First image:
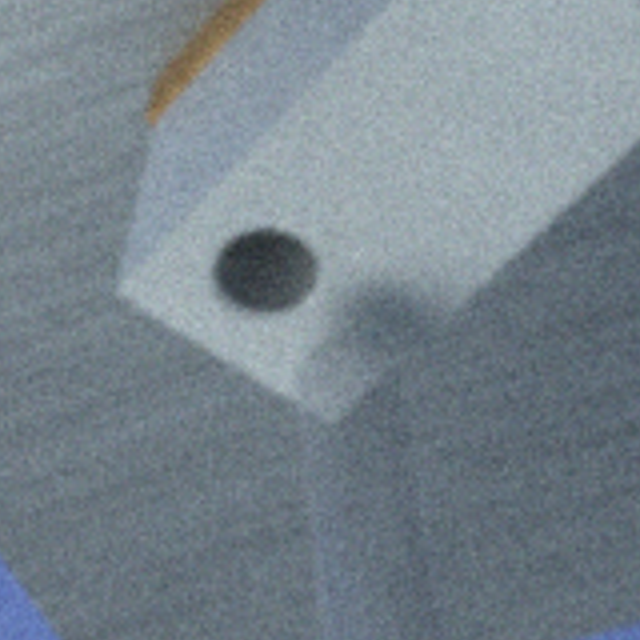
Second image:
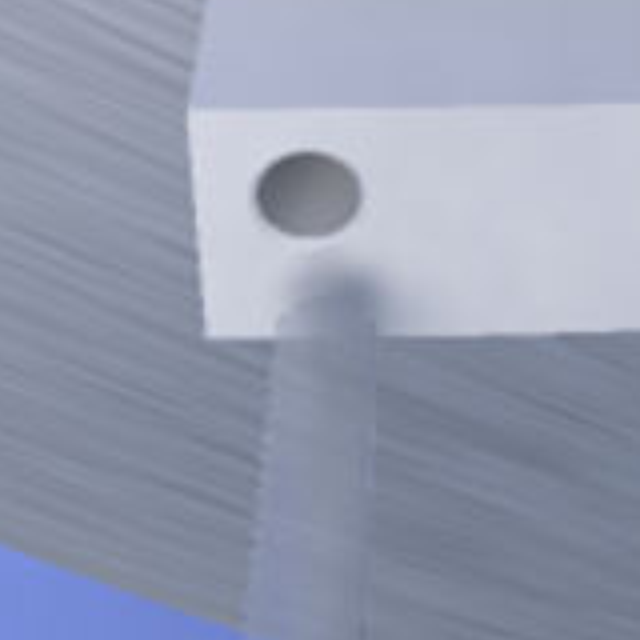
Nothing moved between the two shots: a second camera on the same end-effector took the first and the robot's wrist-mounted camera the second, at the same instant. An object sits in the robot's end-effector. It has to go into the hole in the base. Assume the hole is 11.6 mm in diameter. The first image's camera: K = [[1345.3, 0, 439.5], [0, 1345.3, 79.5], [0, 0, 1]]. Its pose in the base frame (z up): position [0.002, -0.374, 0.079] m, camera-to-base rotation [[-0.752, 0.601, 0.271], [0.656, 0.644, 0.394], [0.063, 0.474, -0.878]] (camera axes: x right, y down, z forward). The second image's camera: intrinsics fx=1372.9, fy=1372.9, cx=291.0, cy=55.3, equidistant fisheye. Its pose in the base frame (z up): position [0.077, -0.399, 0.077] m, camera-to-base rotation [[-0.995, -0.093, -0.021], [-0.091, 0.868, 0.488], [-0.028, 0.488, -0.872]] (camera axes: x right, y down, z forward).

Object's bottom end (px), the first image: (345, 365)
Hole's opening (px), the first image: (267, 276)
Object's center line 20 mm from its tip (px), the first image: (369, 525)
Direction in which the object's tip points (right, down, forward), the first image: [-0.17, -0.61, 0.78]
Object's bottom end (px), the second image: (327, 327)
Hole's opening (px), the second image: (309, 201)
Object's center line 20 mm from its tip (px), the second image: (315, 485)
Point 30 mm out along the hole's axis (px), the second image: (303, 390)
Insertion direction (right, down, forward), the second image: [0.03, -0.49, 0.87]
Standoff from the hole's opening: 9.6 mm
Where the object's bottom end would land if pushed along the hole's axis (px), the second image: (327, 272)
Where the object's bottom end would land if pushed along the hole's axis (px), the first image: (345, 310)

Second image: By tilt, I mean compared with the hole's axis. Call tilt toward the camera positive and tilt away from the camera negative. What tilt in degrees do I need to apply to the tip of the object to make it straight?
-11°

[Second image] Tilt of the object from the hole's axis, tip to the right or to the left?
Right

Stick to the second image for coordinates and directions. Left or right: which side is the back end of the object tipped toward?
Left

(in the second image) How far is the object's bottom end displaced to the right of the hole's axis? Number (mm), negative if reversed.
2.2

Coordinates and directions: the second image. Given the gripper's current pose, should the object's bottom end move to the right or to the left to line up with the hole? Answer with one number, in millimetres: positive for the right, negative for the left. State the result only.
-2.2

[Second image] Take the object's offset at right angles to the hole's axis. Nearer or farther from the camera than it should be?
farther

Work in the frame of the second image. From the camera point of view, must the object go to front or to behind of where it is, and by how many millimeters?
To front, 9.8 mm

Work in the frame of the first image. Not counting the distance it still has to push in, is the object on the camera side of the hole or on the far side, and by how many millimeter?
On the far side, 4.5 mm.

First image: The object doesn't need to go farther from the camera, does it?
No, it doesn't.
